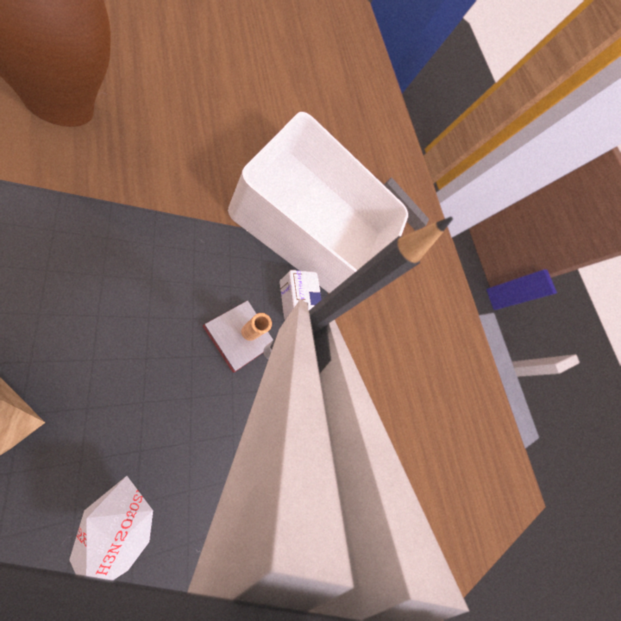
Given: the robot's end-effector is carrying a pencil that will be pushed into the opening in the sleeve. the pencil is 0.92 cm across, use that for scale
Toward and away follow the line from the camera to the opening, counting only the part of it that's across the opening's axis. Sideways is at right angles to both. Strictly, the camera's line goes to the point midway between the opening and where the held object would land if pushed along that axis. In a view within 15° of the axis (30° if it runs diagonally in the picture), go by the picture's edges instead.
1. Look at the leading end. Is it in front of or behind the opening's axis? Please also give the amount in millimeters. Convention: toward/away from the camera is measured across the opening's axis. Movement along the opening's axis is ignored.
in front, 12.4 mm

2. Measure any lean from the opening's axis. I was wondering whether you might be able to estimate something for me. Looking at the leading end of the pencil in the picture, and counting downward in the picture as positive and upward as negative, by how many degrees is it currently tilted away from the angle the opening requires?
+6°

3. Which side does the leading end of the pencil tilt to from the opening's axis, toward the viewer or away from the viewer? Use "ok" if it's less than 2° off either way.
toward

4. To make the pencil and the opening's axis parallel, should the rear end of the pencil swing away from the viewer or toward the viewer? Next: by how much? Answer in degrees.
toward, 8°

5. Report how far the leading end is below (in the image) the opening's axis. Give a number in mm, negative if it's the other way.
18.5

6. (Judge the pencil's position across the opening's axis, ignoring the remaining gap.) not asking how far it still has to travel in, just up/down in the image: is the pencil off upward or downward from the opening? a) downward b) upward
a

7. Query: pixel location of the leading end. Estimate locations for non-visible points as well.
(270, 352)

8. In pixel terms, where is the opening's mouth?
(261, 323)

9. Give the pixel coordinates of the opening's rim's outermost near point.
(255, 326)

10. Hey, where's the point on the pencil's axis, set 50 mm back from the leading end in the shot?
(311, 322)

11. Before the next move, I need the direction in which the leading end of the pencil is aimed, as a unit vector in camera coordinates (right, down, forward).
[-0.46, 0.38, 0.80]

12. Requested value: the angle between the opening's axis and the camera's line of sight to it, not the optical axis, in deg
19°

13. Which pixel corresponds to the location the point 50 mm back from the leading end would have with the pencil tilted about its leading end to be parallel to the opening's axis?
(304, 340)

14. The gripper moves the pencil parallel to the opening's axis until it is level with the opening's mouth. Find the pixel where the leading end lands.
(259, 356)

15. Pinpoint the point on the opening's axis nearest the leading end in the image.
(272, 314)
